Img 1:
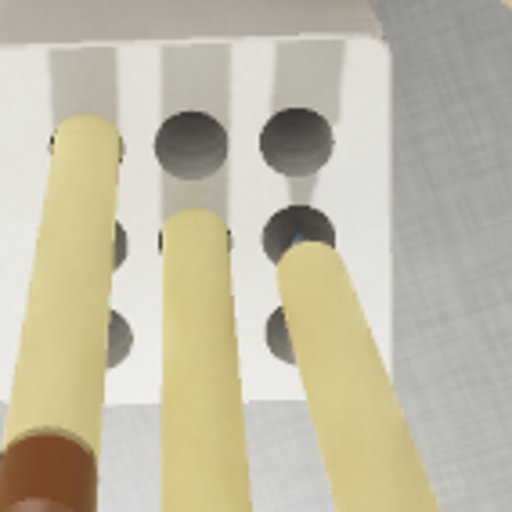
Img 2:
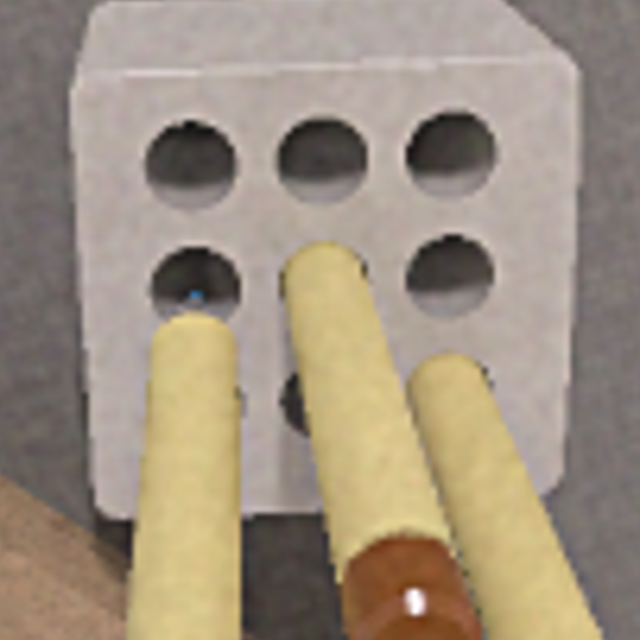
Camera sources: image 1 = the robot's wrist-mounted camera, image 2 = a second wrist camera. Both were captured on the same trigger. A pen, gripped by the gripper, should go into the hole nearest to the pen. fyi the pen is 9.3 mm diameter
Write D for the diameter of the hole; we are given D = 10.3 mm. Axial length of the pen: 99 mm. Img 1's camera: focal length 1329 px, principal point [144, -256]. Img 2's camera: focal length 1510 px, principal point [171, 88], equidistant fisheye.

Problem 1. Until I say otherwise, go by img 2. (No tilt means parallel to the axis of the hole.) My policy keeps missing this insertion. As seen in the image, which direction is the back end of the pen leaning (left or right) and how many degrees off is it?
Left, 2 degrees
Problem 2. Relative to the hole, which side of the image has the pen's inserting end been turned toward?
Right
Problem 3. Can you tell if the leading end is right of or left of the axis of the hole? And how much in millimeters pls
0.0 mm
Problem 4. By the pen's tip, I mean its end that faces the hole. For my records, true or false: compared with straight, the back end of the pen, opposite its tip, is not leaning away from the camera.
False
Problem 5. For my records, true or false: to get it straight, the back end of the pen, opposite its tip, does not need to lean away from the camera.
True
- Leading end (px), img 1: [298, 237]
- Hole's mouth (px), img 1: [298, 239]
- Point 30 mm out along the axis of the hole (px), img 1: [324, 379]
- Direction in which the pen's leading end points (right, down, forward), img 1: [-0.02, -0.04, 1.00]
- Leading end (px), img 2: [196, 293]
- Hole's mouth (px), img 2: [195, 289]
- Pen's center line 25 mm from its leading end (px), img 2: [191, 420]
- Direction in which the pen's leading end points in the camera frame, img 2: [0.03, -0.37, 0.93]
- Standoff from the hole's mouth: 0.2 mm
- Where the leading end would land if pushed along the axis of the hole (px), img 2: [195, 293]
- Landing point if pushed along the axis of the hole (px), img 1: [298, 236]
